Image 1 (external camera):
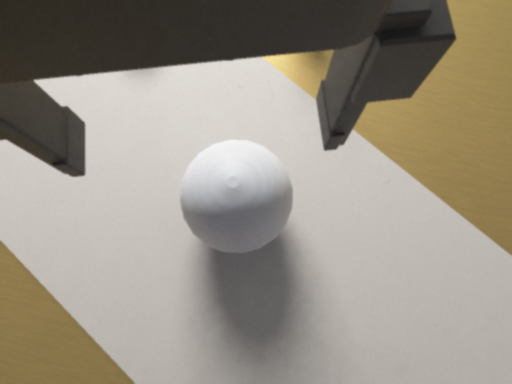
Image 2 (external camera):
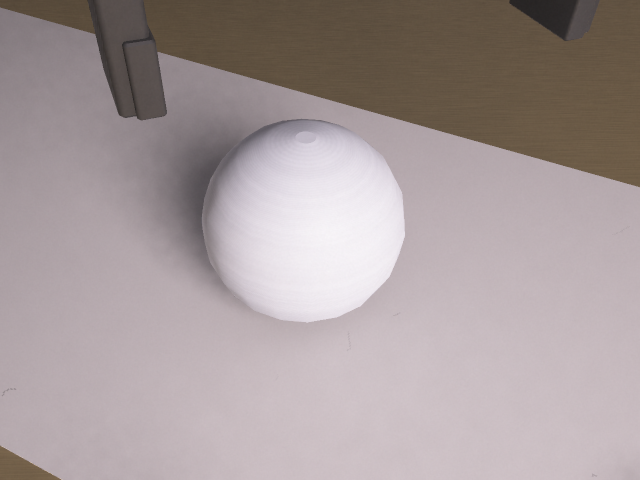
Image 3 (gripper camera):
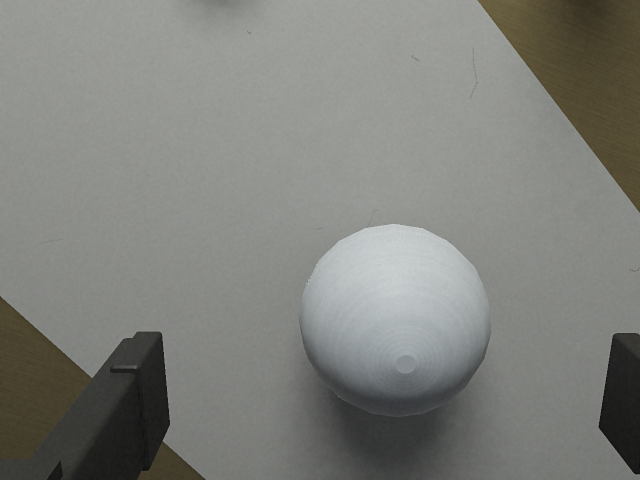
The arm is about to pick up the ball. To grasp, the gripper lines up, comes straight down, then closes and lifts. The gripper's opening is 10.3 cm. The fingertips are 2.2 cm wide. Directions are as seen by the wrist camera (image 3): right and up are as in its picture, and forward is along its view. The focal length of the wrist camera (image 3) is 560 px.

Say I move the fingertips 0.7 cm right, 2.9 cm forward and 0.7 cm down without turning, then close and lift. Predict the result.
The fingers miss it, and close on air.

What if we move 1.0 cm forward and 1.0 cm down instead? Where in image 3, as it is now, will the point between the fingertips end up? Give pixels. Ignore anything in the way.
[380, 408]

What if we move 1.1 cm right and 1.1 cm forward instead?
[422, 369]

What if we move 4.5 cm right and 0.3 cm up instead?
[574, 368]

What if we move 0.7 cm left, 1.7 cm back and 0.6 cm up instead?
[361, 374]

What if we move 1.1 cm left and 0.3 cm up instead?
[339, 369]

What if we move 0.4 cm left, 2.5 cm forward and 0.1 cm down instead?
[361, 360]

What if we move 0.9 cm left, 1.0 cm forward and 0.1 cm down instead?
[343, 375]

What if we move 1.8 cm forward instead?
[378, 363]
